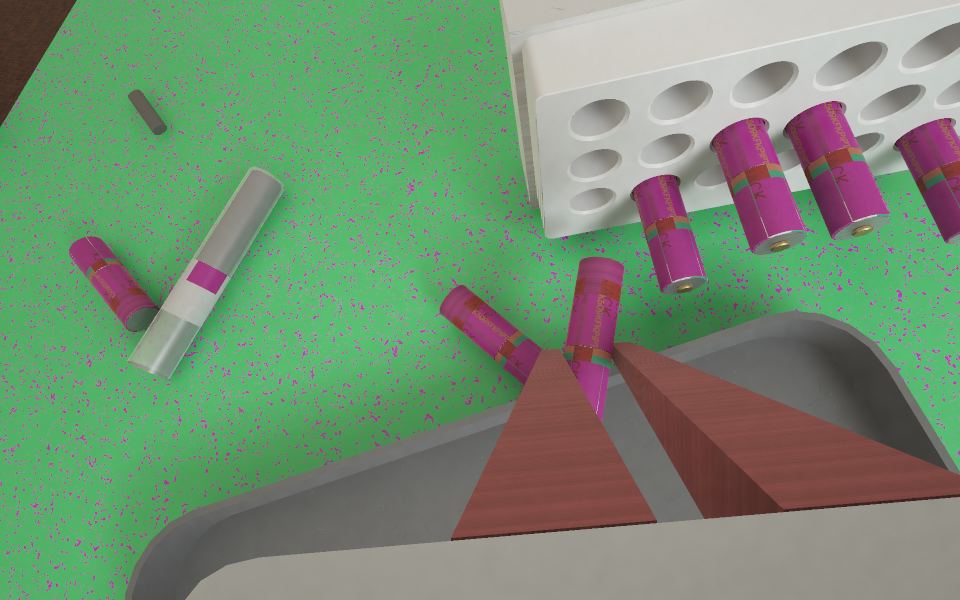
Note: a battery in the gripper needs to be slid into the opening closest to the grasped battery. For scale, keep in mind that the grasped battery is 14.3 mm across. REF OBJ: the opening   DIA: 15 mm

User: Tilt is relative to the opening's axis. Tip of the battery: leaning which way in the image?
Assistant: Right
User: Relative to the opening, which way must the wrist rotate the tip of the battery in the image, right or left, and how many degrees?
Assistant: Left, 21 degrees
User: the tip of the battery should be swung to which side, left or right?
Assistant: left
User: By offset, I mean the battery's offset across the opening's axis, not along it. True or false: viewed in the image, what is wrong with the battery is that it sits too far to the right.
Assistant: False
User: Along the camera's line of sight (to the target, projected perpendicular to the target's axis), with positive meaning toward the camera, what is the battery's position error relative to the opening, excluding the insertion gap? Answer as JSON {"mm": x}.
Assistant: {"mm": 3.9}
